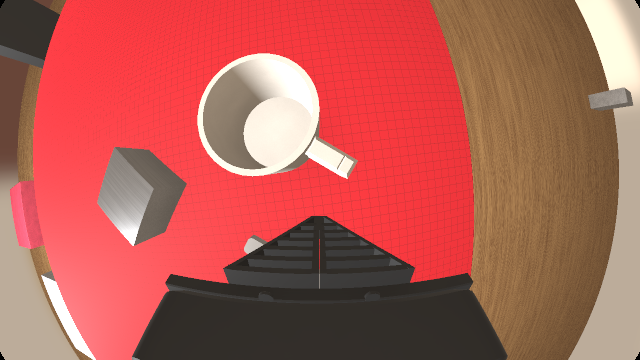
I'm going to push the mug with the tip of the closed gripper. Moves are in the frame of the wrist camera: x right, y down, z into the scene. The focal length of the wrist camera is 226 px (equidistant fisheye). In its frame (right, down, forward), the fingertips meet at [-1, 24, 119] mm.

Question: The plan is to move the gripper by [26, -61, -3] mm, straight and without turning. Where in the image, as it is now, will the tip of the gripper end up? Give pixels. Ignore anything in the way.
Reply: [367, 110]

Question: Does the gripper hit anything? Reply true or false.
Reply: false
